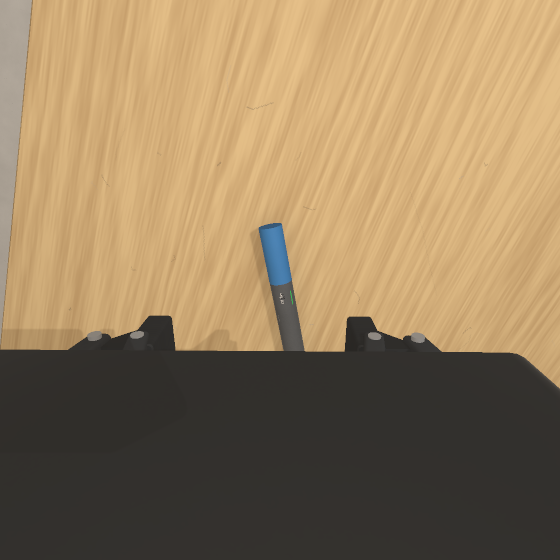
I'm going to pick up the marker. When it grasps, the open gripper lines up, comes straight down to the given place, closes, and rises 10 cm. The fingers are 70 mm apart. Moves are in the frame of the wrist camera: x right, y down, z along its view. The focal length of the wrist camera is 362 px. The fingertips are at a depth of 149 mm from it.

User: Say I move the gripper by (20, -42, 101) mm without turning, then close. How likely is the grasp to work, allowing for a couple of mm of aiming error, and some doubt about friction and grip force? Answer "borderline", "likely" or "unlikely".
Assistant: borderline

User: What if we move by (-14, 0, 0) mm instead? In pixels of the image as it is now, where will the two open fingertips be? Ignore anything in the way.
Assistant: (142, 341) and (312, 342)

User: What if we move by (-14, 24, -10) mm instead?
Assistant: (130, 409) and (312, 410)

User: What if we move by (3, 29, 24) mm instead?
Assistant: (195, 393) and (342, 394)

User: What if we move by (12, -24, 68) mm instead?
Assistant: (227, 282) and (344, 282)

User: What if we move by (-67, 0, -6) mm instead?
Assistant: (0, 344) and (177, 345)

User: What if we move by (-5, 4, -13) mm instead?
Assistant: (152, 356) and (338, 357)

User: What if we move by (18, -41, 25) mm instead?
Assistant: (227, 246) and (373, 246)

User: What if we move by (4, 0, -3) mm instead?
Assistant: (183, 342) and (357, 343)
